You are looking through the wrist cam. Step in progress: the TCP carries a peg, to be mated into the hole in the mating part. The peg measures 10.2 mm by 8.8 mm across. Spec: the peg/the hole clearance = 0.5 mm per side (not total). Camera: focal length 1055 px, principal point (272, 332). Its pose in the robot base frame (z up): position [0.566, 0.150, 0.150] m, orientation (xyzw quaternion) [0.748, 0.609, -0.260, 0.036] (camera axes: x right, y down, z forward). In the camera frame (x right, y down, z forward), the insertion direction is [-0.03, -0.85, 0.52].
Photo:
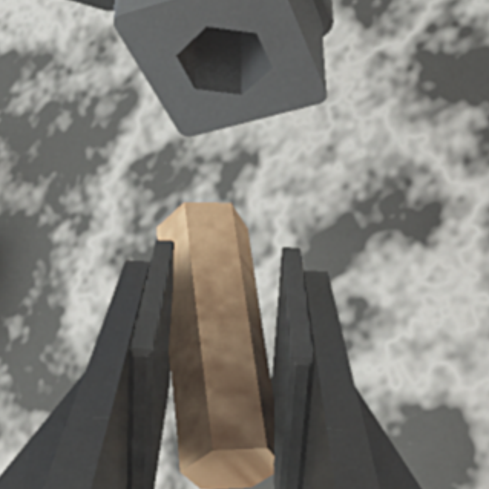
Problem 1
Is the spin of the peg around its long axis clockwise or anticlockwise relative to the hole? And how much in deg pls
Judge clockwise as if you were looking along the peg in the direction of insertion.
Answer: Anticlockwise, 1 degree
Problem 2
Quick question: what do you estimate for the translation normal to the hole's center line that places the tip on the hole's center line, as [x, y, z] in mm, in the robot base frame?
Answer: [-0.8, 4.8, 3.6]
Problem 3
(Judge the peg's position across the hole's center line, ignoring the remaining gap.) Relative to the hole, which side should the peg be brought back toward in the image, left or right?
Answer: Right
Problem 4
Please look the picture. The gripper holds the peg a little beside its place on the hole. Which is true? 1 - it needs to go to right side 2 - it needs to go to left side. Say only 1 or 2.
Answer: 1
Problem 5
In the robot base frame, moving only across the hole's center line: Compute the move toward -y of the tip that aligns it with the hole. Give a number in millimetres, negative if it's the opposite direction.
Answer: -4.8
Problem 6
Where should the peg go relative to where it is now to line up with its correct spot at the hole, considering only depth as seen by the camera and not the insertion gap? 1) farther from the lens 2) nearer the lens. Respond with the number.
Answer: 2
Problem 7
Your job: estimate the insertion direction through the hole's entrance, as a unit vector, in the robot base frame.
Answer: [-0.98, 0.00, -0.22]
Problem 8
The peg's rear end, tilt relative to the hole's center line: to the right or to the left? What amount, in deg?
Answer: Right, 6 degrees
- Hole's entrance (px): (224, 61)
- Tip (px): (202, 228)
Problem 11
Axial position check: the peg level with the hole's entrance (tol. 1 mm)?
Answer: No
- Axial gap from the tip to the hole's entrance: 19.8 mm
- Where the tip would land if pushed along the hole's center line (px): (204, 95)
